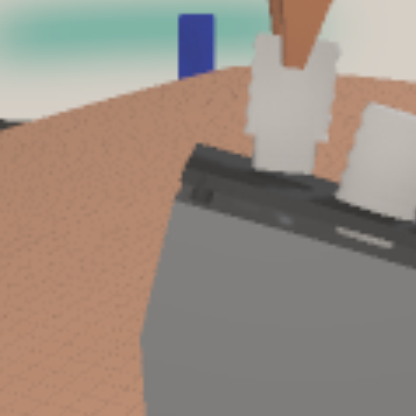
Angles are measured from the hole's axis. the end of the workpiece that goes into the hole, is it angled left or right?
right
